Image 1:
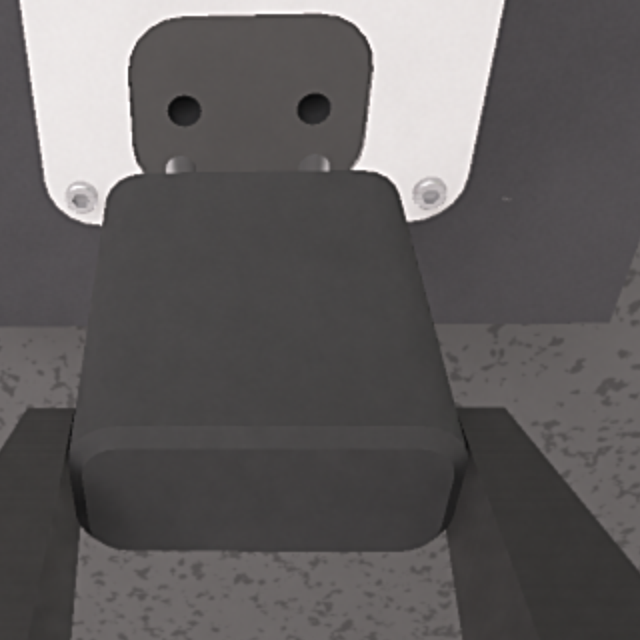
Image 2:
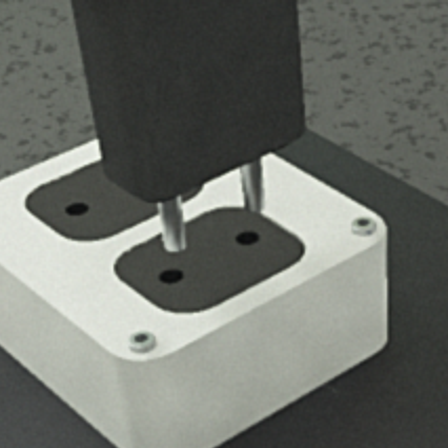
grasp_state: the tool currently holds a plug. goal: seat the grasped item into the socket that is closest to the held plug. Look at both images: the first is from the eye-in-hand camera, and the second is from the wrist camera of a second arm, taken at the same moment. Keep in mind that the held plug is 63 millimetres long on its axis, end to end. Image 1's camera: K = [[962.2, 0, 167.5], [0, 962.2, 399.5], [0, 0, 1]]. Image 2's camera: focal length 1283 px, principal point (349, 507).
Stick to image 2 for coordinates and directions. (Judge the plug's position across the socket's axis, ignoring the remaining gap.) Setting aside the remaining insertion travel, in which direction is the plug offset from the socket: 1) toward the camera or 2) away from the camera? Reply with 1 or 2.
1
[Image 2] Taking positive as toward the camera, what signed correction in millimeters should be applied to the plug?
-3.8 mm
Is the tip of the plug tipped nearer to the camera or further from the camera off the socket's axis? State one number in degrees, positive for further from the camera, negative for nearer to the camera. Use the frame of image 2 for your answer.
0
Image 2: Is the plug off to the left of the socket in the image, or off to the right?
It's off to the right.
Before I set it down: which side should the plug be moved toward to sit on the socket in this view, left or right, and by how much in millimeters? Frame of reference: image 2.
Left, 2.0 millimeters
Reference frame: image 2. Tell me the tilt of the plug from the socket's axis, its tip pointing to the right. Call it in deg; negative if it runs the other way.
0
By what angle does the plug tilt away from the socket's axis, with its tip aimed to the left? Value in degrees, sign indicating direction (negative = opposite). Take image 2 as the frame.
0
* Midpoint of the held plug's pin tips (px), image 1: (247, 167)
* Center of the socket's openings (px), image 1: (248, 110)
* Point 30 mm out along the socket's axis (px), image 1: (255, 224)
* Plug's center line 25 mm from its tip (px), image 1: (252, 271)
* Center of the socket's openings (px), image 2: (210, 256)
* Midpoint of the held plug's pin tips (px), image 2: (216, 227)
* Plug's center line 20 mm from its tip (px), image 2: (204, 131)
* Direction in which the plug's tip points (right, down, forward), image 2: [0.04, 0.71, 0.70]
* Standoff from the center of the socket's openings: 8.9 mm
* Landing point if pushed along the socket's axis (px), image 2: (221, 266)
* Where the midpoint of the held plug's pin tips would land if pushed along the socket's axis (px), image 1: (245, 136)
